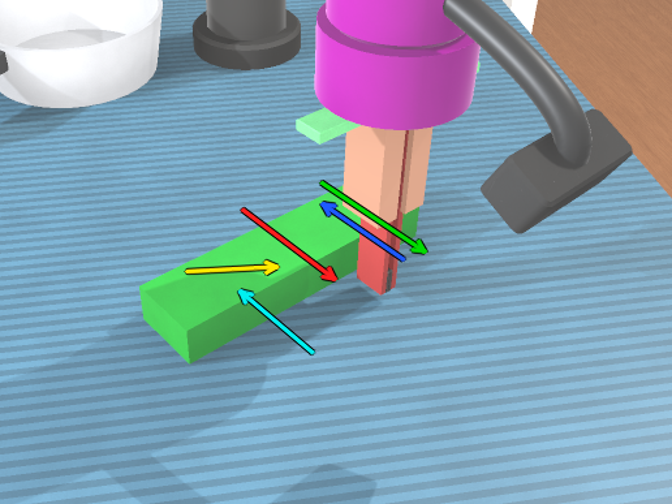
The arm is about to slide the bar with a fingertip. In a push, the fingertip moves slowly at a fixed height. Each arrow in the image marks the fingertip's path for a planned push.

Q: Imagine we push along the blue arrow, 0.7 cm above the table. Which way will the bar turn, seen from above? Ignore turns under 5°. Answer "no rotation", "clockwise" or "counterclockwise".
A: counterclockwise

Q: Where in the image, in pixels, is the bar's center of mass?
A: (287, 259)

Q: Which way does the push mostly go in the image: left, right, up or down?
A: left
